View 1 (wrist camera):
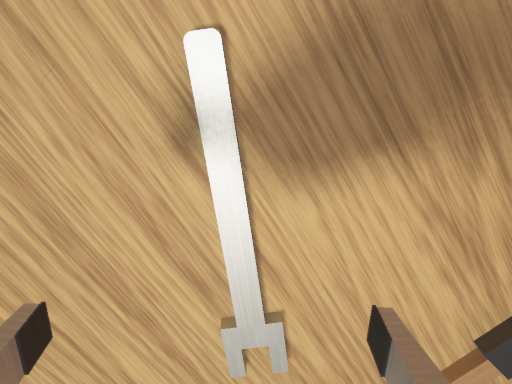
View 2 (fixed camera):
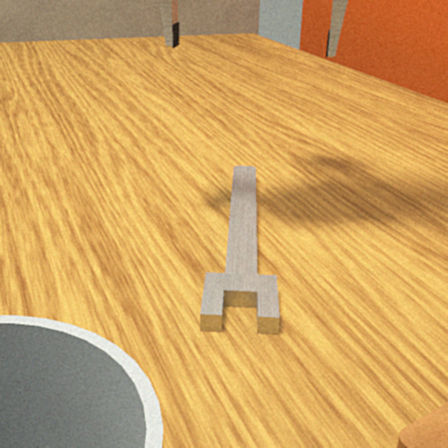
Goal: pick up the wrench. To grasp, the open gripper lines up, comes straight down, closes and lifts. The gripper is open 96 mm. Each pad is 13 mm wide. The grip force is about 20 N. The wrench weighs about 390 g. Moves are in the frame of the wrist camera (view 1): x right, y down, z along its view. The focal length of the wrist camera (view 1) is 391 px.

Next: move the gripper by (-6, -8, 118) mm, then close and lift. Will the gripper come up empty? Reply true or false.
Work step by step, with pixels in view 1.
Open fingertips: (143, 241) and (302, 244)
Their height above the table: 6 mm
Way in: clear.
The fingers overlap it by 5 mm from their tips.
Width at the pads: 19 mm
Once gripped, the pads press on it about 5° from head-on.
Weight: about 390 g
Center of mass: (238, 243), 1 mm horizontally from the middle of where it's gripped
The pads can hold that.
Answer: false

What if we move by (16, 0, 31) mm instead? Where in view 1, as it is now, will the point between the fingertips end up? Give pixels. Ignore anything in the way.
(262, 294)

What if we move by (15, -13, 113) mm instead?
(258, 236)

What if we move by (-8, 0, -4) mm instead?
(183, 325)

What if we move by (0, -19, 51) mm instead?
(224, 238)
